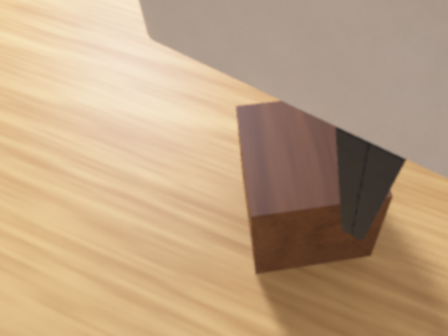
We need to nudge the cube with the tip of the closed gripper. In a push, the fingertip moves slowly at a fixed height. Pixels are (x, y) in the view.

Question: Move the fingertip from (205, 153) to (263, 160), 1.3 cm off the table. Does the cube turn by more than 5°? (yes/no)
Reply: yes
